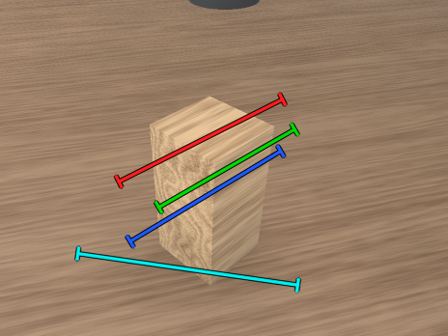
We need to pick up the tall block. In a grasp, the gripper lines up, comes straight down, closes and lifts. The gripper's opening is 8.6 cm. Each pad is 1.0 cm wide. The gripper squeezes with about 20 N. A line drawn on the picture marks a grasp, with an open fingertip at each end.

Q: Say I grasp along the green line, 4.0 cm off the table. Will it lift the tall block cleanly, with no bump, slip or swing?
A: Yes
